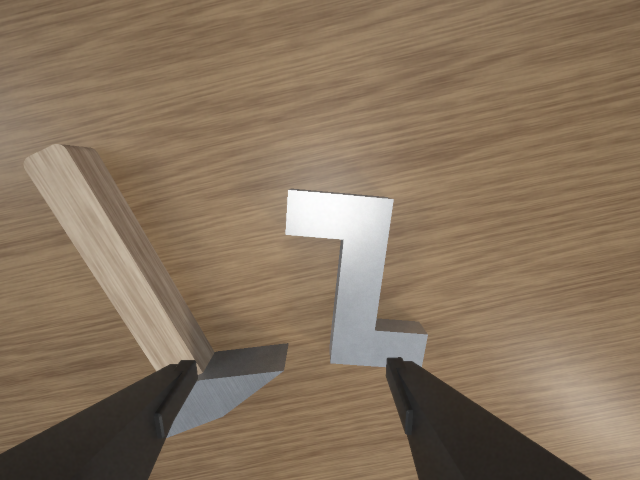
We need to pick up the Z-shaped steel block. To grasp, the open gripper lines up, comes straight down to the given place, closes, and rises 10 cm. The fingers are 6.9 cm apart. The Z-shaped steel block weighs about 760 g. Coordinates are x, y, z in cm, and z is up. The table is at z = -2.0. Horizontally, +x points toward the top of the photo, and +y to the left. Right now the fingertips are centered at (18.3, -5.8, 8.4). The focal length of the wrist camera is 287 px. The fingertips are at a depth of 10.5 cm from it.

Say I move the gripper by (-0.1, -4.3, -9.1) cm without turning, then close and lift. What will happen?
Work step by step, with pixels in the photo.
Open fingertips: (315, 280) and (417, 279)
Their height above the table: 1.3 cm
Way in: clear.
The fingers overlap it by 0.5 cm from their tips.
Width at the pads: 2.8 cm
Once gripped, the pads press on it about 5° from head-on.
Weight: about 760 g
Center of mass: (358, 281), 0.4 cm horizontally from the middle of where it's gripped
The pads can hold that.
Answer: It's held firmly, and lifts cleanly.

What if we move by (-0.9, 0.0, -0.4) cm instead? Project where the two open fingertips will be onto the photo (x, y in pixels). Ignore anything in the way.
(203, 383) and (382, 380)

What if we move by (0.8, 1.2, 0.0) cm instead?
(163, 349) and (355, 347)

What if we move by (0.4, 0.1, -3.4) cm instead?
(223, 314) and (367, 312)

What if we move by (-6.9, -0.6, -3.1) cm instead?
(246, 444) and (376, 442)

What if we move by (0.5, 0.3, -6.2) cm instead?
(235, 289) and (355, 288)

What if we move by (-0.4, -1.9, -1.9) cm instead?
(260, 347) and (419, 345)

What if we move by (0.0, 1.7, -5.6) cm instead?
(207, 302) and (331, 301)

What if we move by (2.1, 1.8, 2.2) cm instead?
(93, 355) and (343, 352)
